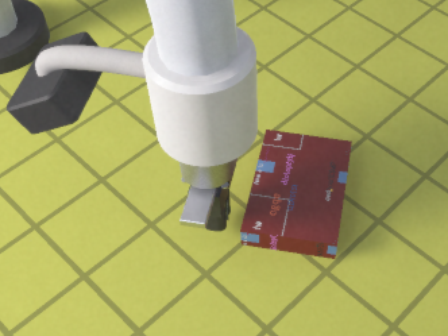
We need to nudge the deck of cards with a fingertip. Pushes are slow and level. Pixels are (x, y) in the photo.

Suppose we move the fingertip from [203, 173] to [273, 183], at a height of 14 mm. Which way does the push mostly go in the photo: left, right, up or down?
right

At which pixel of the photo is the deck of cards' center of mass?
[298, 190]

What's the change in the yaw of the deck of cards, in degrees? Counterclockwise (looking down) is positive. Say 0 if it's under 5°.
0
